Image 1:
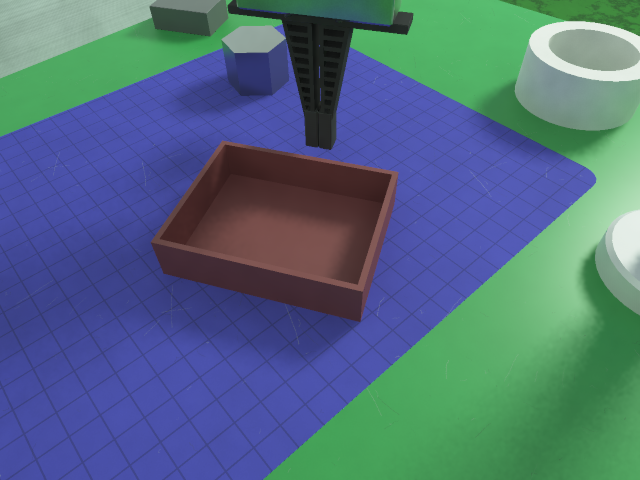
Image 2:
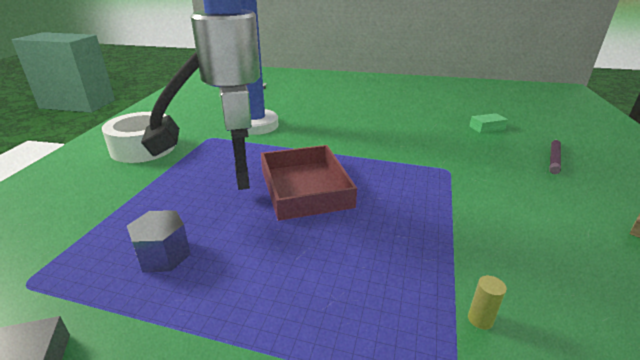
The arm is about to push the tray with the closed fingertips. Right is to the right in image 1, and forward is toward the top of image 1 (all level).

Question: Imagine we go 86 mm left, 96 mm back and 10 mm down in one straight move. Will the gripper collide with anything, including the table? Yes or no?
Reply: Yes
